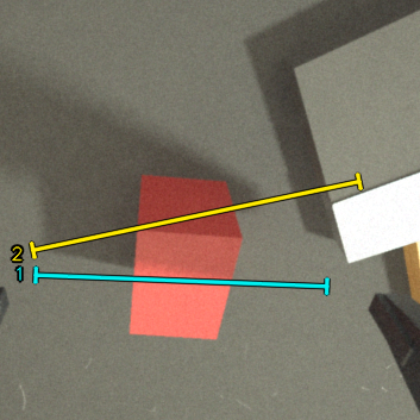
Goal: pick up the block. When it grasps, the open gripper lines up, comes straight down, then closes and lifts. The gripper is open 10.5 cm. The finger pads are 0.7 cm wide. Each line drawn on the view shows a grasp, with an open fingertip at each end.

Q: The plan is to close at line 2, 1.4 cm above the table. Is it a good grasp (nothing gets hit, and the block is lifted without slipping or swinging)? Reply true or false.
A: true
